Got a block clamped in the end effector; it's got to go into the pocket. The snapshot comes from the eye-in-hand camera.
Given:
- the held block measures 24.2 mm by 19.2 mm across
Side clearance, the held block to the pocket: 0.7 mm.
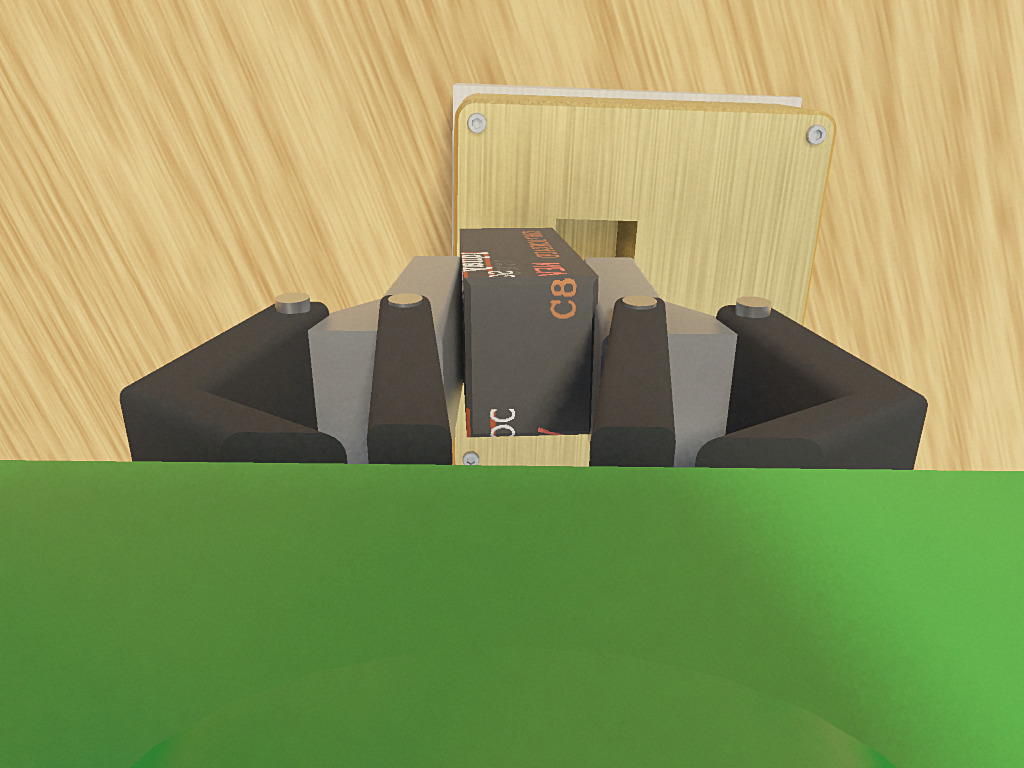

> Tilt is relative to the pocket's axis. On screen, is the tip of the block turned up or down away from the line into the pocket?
down
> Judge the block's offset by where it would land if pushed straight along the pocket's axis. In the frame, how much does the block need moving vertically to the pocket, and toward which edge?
5.7 mm, toward the bottom edge
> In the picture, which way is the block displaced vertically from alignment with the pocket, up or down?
Up
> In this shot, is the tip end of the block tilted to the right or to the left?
It's tilted to the left.
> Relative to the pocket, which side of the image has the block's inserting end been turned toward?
Left
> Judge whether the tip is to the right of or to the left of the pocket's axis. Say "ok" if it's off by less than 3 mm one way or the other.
Left
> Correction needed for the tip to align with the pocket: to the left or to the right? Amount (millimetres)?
23.0 mm right
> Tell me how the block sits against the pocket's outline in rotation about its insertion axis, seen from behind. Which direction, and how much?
Counterclockwise, 1.7 degrees
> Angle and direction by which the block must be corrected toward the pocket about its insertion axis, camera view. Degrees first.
1.7° clockwise
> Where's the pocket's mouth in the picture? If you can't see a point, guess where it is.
[593, 269]
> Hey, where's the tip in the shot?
[505, 285]
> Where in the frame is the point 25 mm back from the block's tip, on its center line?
[514, 311]
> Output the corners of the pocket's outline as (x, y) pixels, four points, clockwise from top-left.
[556, 218], [637, 221], [629, 318], [550, 316]
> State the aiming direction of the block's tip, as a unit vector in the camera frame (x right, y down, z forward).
[-0.07, -0.30, 0.95]
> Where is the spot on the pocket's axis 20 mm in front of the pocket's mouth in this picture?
[603, 290]
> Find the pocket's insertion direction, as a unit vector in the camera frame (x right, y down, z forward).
[-0.02, -0.36, 0.93]
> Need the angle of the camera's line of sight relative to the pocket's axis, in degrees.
15.1
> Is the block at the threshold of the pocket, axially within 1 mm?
No
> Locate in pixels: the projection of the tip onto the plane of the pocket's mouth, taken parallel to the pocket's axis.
[503, 248]
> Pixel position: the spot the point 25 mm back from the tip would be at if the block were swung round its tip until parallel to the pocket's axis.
[507, 319]
